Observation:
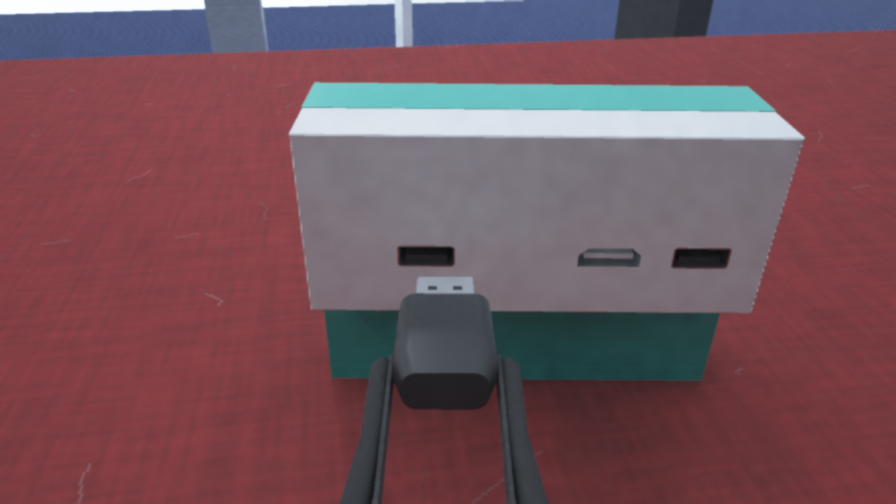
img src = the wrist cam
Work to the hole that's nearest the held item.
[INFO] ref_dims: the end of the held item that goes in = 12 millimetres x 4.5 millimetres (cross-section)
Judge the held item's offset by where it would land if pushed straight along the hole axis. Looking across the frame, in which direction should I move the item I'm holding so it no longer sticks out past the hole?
To the left.
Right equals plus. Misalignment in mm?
4.4 mm
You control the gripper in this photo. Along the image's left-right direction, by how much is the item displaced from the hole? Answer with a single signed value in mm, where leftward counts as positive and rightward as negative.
-4.4 mm
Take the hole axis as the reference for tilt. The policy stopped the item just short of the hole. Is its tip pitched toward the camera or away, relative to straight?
Its tip is pitched away from the camera.
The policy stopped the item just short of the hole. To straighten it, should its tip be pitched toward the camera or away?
Its tip should be pitched toward the camera.
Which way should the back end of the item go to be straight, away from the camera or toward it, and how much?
Away from the camera, 9 degrees.
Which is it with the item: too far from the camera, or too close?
Too far from the camera, 1.1 mm.
